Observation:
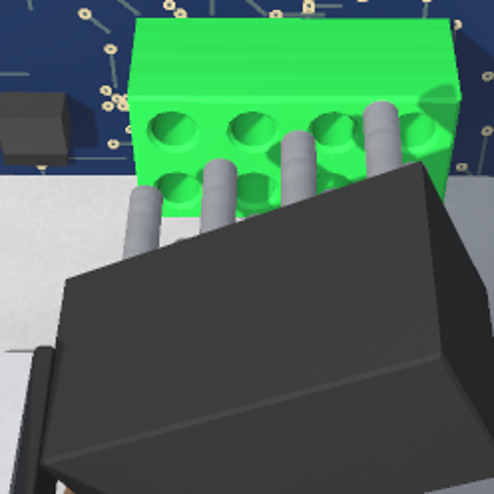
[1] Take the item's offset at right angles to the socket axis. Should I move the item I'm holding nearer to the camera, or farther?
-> I should move it farther.
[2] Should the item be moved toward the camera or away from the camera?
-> away from the camera
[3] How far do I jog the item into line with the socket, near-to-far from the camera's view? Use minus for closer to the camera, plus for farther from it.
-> +4.8 mm
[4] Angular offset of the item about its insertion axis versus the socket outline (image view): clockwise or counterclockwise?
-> counterclockwise
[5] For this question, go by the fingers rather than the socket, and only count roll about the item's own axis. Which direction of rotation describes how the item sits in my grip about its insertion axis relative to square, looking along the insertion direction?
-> Counterclockwise
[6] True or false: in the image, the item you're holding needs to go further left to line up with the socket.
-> False
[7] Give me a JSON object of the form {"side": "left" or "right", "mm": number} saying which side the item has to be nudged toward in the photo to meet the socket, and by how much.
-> {"side": "right", "mm": 1.5}
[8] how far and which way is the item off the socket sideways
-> 1.5 mm left
